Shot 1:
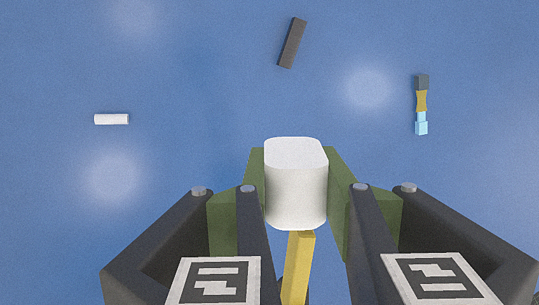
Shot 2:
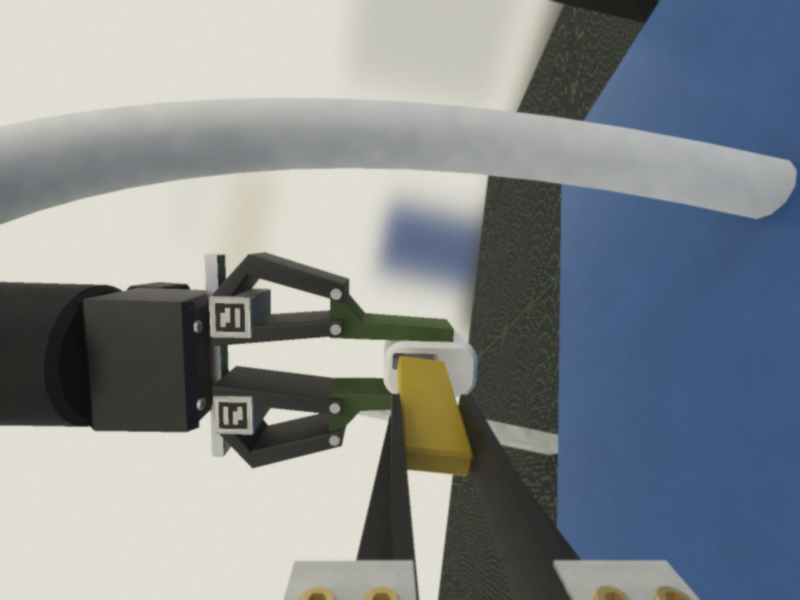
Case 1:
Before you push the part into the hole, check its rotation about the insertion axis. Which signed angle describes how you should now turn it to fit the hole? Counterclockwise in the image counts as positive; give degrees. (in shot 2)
+6°

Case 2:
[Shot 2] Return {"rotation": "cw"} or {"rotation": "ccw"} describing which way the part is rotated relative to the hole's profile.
{"rotation": "cw"}

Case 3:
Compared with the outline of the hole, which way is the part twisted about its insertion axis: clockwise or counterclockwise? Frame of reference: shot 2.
It's twisted clockwise.

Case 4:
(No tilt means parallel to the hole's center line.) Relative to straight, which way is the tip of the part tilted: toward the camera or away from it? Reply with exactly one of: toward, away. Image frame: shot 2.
toward

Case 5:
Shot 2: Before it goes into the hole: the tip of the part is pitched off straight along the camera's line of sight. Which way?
Toward the lens

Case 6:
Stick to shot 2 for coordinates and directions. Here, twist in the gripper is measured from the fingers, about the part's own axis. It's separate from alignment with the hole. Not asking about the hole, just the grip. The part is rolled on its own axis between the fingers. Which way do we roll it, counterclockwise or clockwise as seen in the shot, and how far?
Counterclockwise, 6°

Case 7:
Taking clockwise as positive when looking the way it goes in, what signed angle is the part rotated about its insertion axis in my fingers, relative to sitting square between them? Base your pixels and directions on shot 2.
6°

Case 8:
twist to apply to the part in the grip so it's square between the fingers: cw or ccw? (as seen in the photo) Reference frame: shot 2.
ccw

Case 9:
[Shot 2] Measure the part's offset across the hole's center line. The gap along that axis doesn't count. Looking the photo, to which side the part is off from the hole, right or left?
Right

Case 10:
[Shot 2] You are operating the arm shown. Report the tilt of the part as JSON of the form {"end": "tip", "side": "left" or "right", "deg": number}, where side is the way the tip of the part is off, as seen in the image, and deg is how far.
{"end": "tip", "side": "right", "deg": 2}

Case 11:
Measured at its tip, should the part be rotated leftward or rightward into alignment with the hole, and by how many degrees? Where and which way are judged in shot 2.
Leftward, 2°

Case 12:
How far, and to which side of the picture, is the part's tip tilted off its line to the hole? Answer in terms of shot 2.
2° to the right
